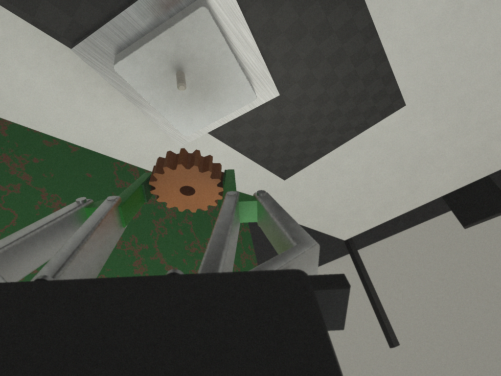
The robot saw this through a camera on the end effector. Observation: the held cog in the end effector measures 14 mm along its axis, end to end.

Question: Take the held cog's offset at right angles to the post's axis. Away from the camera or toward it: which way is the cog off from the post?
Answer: away
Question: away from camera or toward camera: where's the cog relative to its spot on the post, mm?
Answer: away from camera, 2.6 mm
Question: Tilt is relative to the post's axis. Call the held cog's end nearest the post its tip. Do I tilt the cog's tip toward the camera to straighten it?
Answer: Yes.
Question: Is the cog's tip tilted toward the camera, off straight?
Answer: No.
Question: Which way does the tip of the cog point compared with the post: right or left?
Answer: Right
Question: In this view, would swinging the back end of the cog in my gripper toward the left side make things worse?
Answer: Yes
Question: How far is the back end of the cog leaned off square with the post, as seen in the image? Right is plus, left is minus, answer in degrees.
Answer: -10°
